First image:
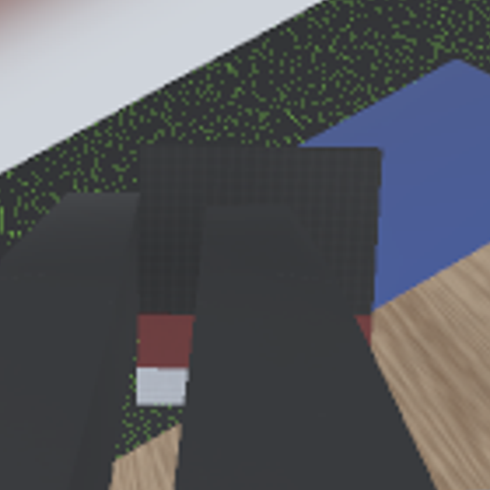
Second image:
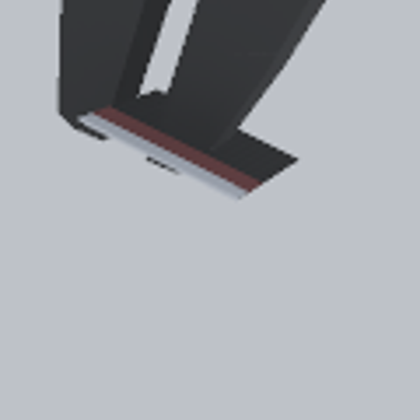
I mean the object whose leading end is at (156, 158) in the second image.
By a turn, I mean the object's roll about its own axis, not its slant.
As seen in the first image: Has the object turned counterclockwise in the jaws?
Yes
